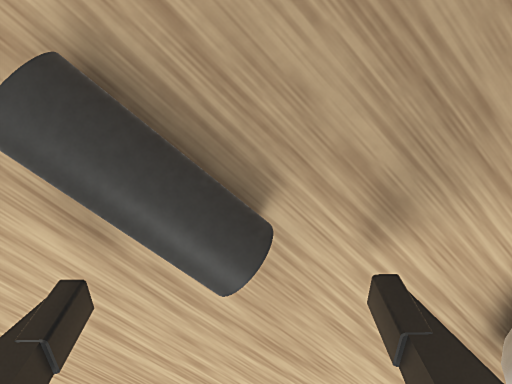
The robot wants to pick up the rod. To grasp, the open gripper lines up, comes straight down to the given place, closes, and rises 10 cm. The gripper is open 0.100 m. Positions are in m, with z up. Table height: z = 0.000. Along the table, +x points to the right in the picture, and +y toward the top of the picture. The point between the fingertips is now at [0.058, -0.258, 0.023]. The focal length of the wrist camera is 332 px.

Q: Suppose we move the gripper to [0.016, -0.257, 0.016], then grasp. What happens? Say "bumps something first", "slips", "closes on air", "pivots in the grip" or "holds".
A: slips

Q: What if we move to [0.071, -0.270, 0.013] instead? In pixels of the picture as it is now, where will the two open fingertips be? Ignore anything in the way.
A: [141, 298] and [388, 294]
